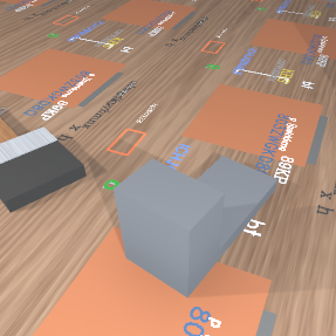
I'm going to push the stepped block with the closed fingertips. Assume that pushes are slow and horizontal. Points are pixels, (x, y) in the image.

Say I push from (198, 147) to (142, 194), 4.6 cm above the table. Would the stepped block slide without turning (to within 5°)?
No.
